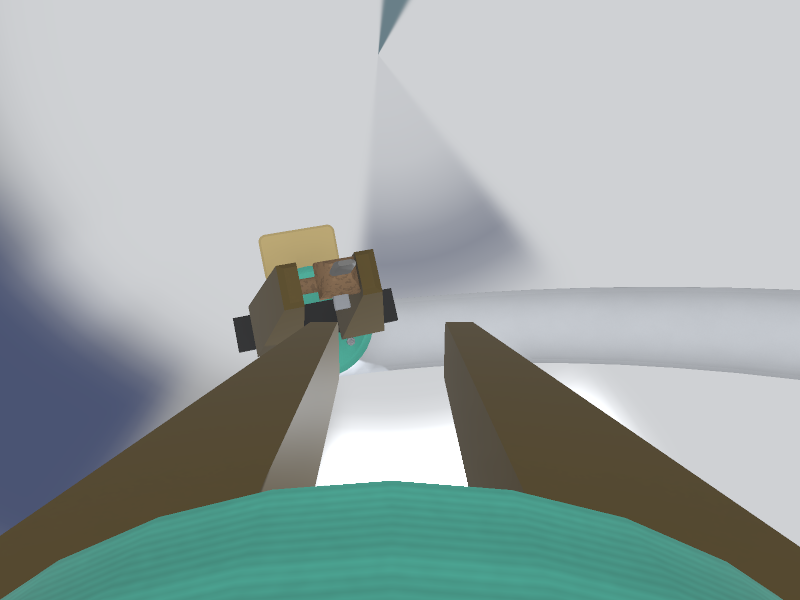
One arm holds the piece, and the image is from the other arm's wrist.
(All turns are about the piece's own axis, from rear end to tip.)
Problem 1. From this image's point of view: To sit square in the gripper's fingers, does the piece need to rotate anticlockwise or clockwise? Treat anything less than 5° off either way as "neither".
neither
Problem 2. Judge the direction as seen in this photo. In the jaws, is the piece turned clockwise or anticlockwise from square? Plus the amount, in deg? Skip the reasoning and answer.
0°
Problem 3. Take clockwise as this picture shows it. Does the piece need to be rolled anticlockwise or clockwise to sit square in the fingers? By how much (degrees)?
0°
